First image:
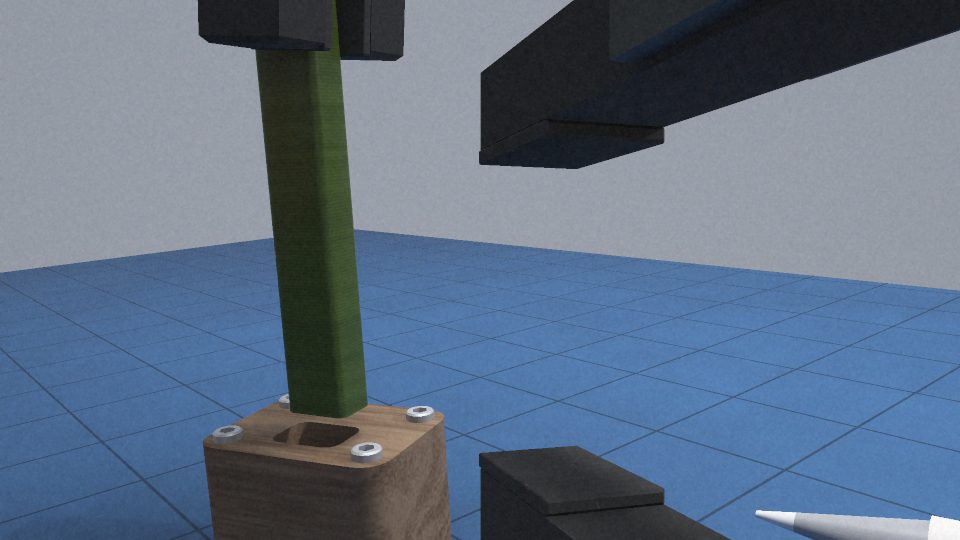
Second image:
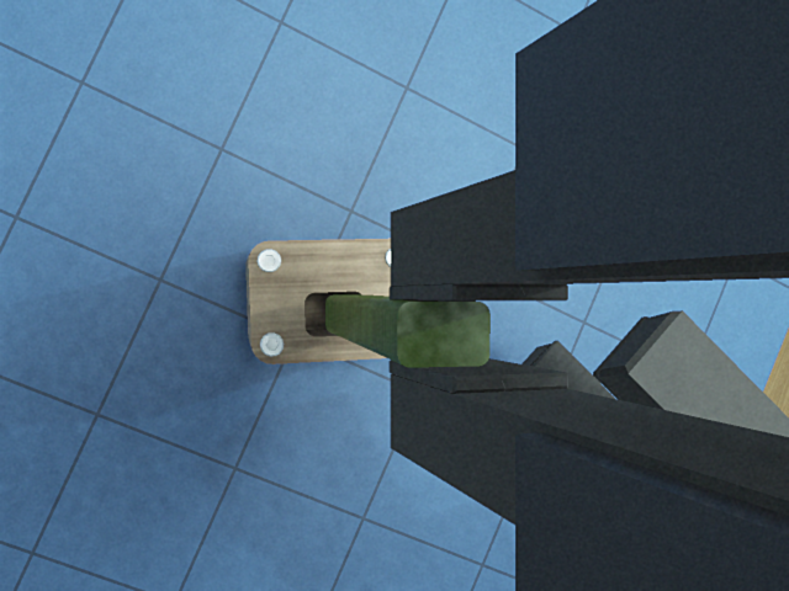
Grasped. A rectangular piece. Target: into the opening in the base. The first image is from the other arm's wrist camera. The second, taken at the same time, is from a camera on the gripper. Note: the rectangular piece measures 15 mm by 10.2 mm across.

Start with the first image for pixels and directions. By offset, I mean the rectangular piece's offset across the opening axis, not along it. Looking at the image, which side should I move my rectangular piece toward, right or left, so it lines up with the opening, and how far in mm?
Left, 3.2 mm
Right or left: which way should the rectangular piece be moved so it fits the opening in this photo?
left
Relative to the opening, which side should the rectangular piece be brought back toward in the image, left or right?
Left
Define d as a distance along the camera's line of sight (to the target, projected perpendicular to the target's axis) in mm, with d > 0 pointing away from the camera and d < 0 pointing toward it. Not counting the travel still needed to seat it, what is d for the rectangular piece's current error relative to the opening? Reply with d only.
-2.3
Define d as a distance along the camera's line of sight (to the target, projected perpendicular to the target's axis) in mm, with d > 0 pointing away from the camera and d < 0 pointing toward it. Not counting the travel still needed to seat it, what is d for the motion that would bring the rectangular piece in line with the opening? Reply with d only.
2.3
